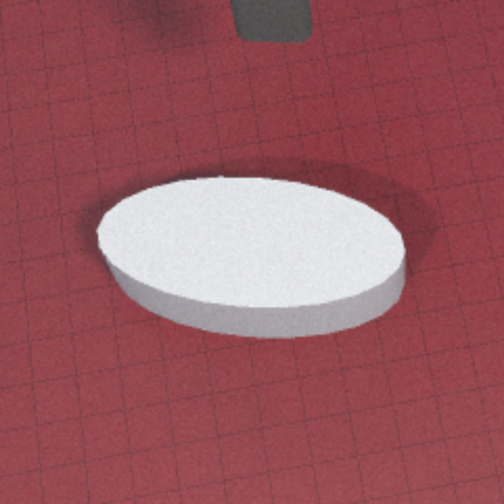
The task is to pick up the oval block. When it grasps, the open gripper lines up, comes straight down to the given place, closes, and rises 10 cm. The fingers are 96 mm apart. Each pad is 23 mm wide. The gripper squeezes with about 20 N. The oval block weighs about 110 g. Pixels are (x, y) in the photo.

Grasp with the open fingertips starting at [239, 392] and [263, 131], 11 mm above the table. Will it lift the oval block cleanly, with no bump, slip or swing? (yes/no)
yes
